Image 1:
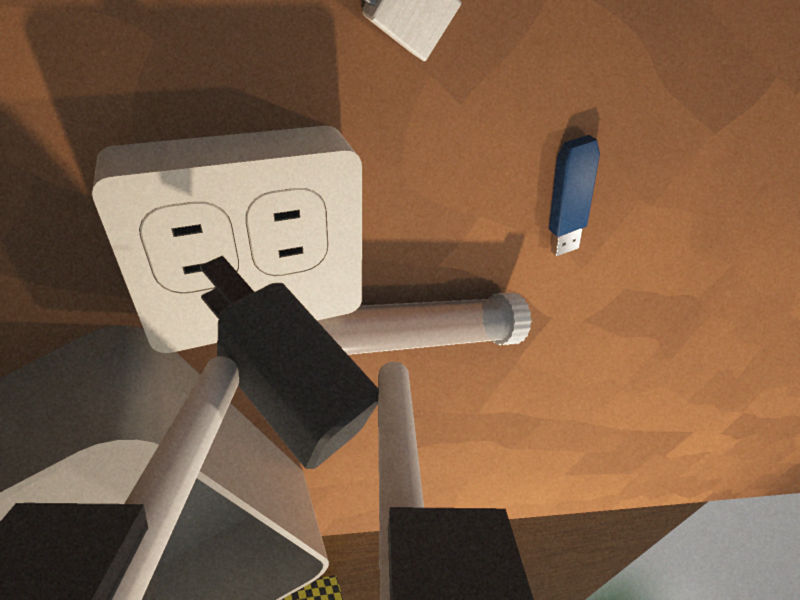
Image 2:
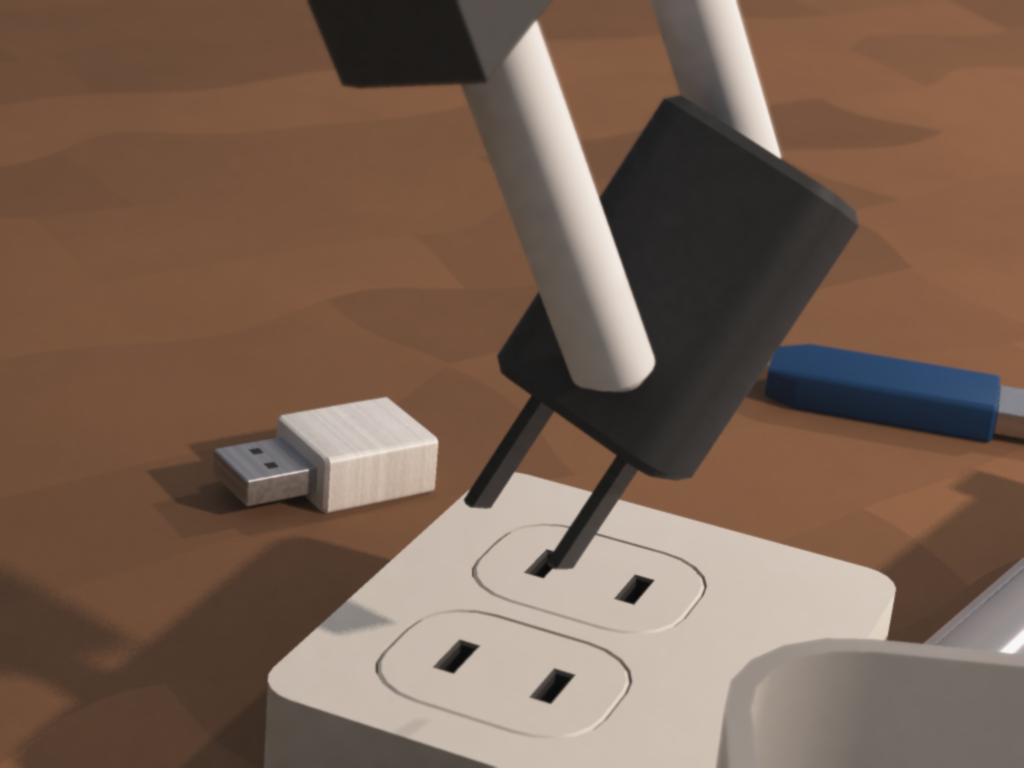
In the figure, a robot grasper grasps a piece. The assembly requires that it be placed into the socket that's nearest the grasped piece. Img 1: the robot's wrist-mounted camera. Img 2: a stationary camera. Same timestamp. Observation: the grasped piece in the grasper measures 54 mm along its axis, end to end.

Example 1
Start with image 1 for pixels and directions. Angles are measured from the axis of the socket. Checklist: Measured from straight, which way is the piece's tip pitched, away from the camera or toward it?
The tip is pitched 20° toward the camera.
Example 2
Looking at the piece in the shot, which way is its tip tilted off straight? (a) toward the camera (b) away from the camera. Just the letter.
a
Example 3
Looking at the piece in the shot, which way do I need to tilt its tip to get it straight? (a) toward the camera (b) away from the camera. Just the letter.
b
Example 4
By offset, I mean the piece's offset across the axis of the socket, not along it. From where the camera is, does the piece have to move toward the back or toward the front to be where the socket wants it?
back
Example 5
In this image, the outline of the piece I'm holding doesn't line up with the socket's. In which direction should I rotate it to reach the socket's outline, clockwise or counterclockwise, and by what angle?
Counterclockwise, 4°.
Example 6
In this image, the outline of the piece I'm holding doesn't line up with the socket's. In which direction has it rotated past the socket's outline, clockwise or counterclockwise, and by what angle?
Clockwise, 4°.
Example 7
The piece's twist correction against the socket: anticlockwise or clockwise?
The twist correction is anticlockwise.
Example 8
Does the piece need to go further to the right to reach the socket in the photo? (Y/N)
N
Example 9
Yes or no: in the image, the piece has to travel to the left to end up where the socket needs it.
Yes
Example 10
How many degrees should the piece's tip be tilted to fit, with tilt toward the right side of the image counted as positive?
25°
